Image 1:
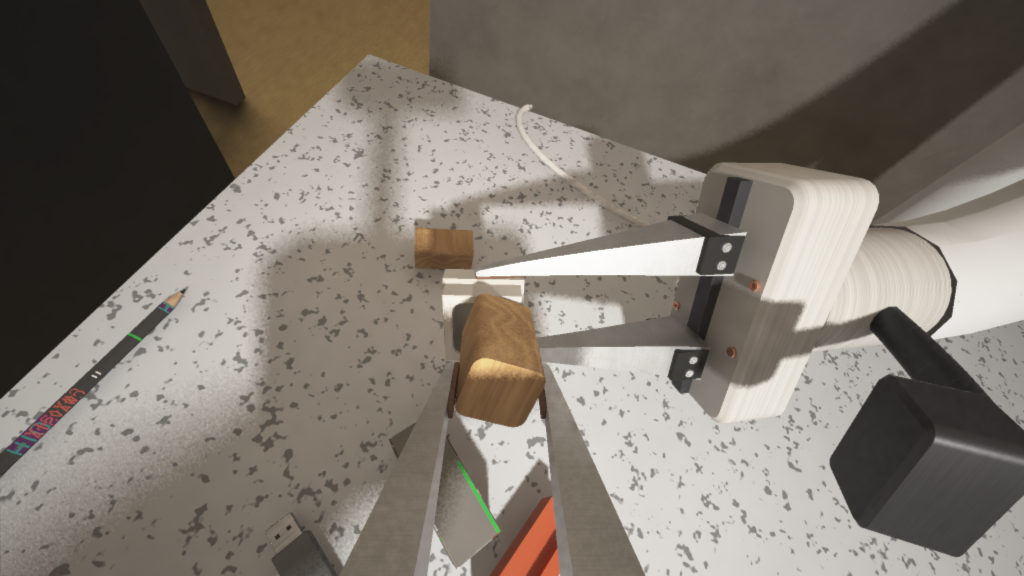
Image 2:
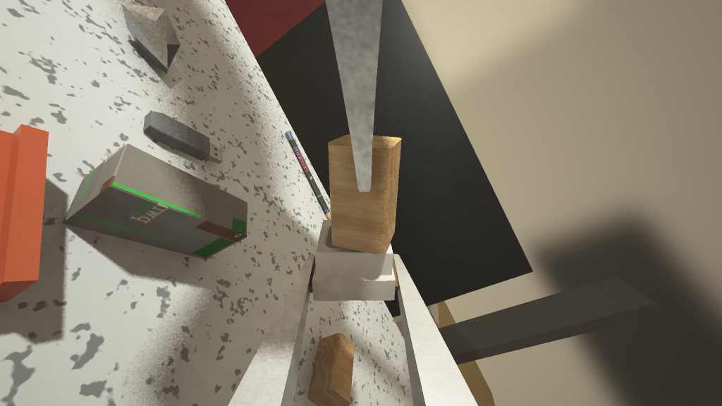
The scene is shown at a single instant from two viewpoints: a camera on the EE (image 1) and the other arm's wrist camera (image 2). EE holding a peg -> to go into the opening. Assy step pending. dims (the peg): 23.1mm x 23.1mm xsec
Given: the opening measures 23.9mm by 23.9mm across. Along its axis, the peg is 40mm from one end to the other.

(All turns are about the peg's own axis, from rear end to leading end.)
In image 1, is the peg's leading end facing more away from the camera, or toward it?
Away
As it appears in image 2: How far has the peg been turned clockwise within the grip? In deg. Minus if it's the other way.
+20
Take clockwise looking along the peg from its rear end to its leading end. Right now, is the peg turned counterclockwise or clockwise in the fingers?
Clockwise
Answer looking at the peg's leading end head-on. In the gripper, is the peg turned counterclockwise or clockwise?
Counterclockwise
